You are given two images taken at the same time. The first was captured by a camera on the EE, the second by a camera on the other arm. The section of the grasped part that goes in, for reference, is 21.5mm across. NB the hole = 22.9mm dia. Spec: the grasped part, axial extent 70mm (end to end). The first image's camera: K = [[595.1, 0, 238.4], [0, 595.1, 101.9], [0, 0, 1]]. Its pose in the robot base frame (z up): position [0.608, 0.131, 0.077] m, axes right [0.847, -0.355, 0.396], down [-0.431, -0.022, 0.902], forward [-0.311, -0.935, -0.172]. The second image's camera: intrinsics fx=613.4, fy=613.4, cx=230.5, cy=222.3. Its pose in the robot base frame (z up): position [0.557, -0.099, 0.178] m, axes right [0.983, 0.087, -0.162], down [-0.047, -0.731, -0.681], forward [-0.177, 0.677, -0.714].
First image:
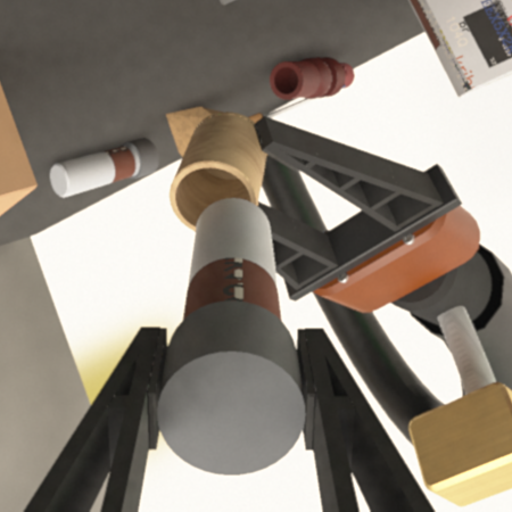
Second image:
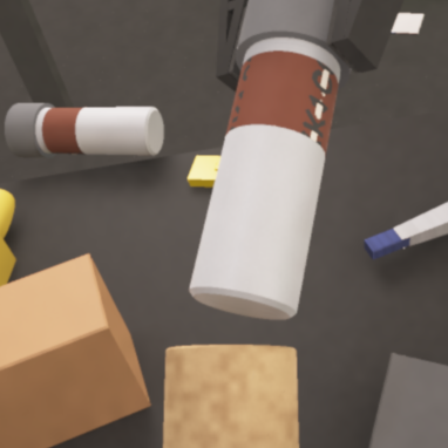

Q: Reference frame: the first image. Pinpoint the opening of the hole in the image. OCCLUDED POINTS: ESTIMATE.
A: (212, 200)
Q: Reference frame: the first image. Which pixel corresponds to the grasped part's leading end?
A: (233, 231)
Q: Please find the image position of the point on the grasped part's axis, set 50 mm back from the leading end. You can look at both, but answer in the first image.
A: (232, 342)
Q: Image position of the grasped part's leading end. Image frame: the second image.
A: (241, 307)
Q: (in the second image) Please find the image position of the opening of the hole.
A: (231, 349)
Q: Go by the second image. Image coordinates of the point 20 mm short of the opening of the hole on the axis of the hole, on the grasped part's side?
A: (231, 254)
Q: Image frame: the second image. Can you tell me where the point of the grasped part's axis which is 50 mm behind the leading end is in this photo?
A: (288, 86)
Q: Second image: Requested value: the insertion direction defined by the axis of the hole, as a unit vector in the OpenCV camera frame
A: [0.00, 0.97, -0.26]
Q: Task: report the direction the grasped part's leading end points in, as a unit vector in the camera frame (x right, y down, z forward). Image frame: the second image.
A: [-0.21, 0.93, -0.29]
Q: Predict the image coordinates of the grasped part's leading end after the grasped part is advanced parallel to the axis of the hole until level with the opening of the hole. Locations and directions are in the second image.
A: (241, 346)
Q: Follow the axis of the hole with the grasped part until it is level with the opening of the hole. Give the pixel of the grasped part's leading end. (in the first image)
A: (236, 216)
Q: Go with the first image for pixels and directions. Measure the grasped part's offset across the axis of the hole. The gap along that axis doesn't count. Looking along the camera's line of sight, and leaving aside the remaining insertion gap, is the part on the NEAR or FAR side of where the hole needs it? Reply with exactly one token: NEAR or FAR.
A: FAR
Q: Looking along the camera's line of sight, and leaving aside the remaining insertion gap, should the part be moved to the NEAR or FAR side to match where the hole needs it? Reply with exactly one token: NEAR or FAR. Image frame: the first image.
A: NEAR
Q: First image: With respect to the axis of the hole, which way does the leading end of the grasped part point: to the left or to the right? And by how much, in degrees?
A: Left, 5°
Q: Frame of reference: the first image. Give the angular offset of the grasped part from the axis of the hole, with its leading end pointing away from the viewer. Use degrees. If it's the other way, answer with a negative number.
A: 11
